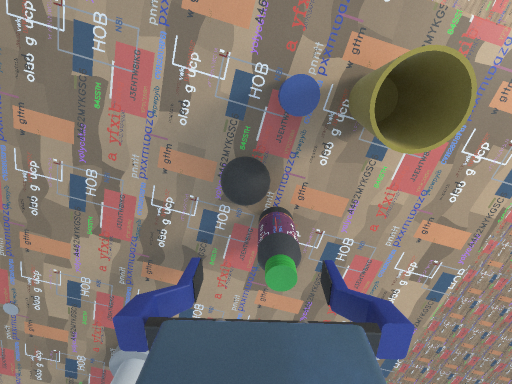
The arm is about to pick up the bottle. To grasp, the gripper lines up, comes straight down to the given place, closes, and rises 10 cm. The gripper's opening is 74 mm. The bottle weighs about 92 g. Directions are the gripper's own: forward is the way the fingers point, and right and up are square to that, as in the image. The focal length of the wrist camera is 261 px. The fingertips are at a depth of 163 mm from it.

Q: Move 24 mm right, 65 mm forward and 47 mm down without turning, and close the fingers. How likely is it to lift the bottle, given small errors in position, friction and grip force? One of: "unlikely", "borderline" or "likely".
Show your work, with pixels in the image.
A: Open fingertips: (247, 266) and (328, 268)
Their height above the table: 90 mm
Way in: clear.
The fingers overlap it by 15 mm from their tips.
Width at the pads: 28 mm
Once gripped, the pads press on it head-on.
Weight: about 92 g
Center of mass: (277, 242), 1 mm horizontally from the middle of where it's gripped
The pads can hold that.
Answer: likely

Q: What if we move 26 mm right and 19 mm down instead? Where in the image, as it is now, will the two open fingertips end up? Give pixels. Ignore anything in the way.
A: (244, 293) and (358, 296)

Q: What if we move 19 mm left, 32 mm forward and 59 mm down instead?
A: (192, 303) and (282, 305)

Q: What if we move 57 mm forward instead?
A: (217, 224) and (307, 226)

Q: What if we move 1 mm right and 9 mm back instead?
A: (201, 277) and (326, 280)
